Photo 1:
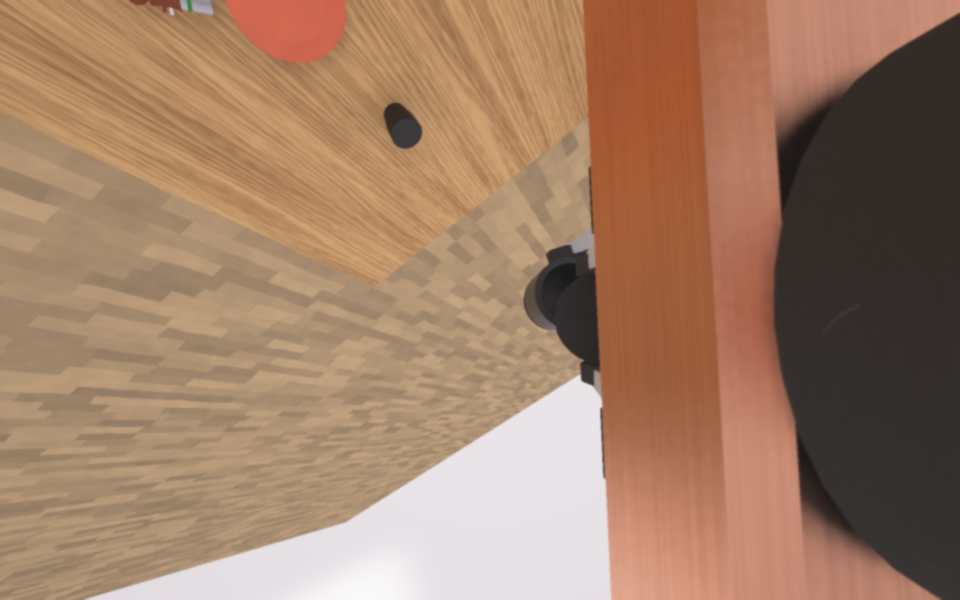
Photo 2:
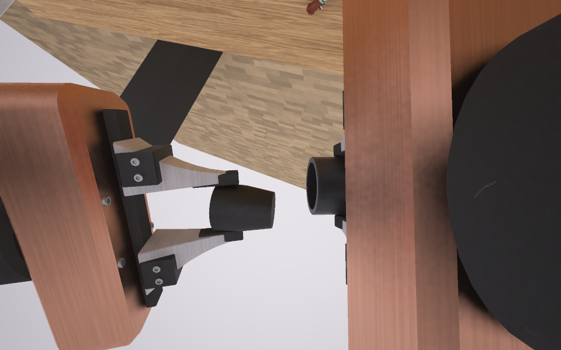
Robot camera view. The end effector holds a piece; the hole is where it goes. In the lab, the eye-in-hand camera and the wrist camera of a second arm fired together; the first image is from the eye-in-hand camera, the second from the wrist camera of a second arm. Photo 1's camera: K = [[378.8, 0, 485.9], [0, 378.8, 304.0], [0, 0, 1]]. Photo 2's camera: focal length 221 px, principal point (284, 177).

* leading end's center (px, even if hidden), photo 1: (587, 323)
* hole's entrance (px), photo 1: (571, 292)
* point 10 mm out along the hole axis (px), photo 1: (576, 290)
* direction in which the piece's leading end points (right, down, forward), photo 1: [0.13, 0.10, 0.99]
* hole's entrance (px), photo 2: (311, 185)
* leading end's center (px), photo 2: (273, 209)
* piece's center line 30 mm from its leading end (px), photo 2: (226, 206)
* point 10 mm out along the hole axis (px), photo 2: (295, 186)
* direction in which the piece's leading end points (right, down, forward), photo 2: [1.00, 0.06, -0.06]
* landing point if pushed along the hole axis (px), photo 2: (310, 209)
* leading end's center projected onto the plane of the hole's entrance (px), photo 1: (573, 325)
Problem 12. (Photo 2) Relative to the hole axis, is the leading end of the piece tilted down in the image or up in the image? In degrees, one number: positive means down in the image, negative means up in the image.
4.7
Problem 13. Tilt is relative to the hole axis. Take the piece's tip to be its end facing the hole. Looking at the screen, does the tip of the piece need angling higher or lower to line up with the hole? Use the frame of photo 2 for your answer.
Higher
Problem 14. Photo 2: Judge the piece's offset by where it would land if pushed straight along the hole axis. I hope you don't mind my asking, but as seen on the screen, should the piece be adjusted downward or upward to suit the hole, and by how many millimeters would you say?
Upward, 14.6 mm
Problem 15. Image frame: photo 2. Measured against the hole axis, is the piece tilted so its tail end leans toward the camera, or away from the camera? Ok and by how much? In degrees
away, 7.9 deg
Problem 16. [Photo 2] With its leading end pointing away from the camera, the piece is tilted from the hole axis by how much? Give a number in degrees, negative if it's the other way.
-7.9
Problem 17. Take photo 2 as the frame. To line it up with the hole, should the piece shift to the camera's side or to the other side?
the camera's side
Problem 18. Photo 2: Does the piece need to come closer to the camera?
Yes.
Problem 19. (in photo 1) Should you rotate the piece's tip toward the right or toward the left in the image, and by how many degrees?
Toward the left, 9.0°
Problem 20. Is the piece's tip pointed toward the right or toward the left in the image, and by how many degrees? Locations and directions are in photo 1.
Toward the right, 9.0°
